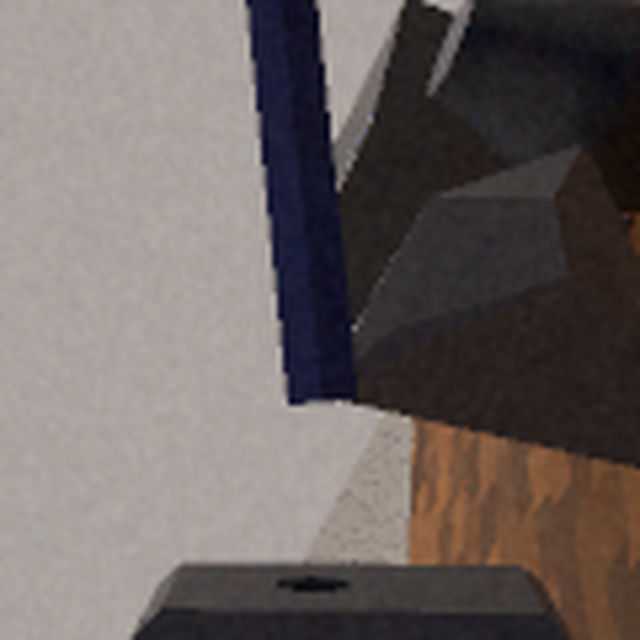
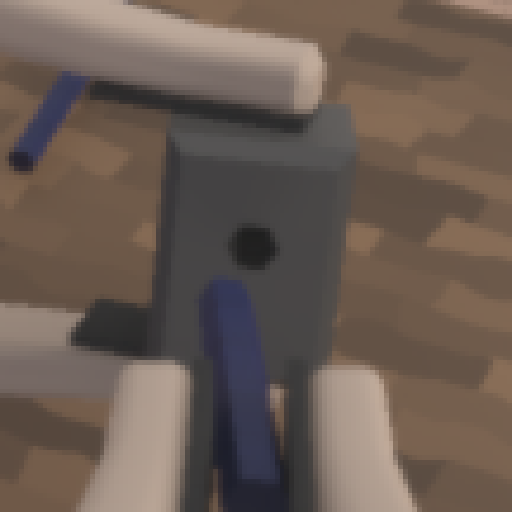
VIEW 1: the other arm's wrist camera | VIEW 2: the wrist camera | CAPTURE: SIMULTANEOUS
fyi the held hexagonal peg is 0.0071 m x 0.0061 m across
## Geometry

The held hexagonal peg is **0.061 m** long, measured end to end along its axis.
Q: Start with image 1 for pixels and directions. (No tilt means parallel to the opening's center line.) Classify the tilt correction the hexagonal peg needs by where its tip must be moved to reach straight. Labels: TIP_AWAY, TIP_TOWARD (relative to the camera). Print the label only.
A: TIP_AWAY
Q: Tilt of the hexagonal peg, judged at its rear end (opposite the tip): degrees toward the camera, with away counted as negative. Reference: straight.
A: -4°
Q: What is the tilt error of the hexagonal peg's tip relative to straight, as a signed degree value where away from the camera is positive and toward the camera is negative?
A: -4°
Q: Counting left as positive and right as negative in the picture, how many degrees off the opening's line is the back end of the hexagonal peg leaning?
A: 6°
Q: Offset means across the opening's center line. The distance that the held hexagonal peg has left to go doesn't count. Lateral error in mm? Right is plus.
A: 1 mm
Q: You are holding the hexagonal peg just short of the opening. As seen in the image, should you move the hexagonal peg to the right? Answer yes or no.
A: No
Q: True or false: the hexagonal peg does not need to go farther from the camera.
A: False
